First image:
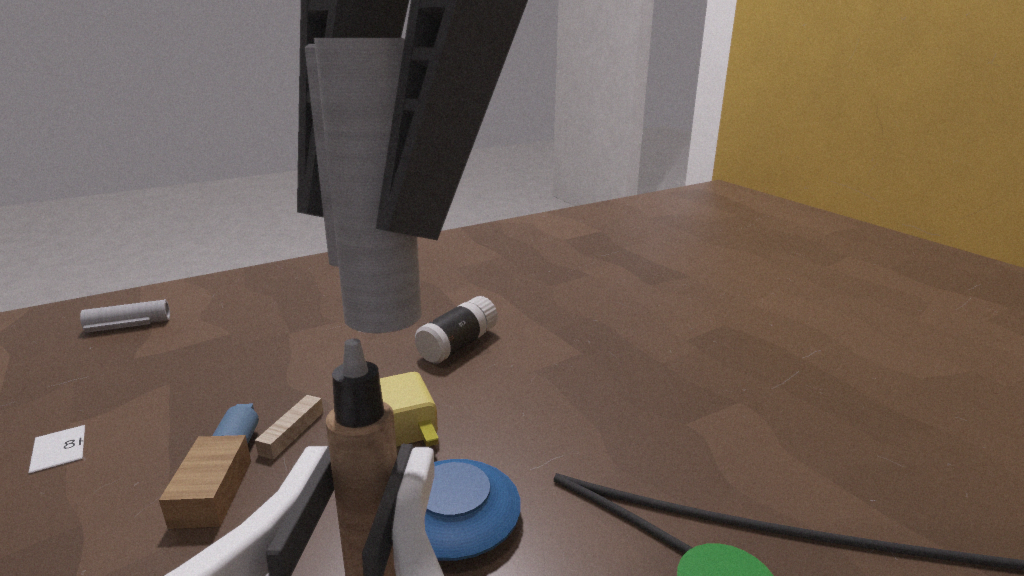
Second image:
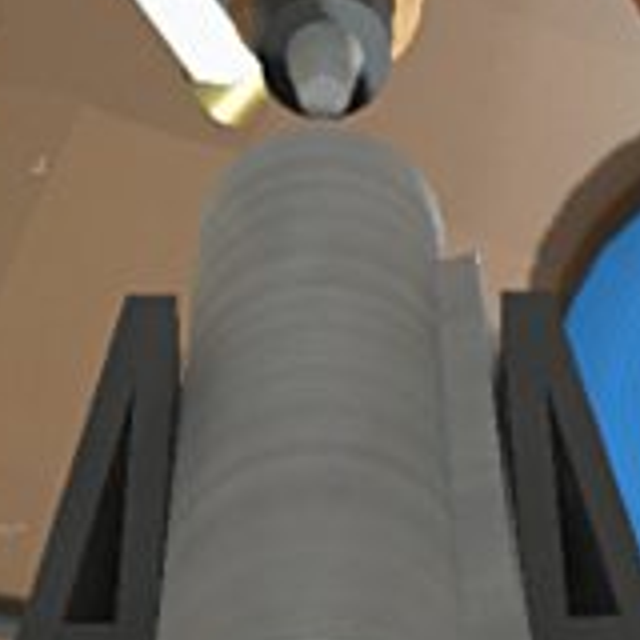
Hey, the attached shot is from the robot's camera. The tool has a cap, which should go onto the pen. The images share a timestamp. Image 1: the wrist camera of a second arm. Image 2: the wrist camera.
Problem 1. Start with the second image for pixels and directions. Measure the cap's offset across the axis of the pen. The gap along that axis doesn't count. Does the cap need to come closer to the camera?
Yes.

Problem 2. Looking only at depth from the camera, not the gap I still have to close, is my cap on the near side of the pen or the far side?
It's on the far side.
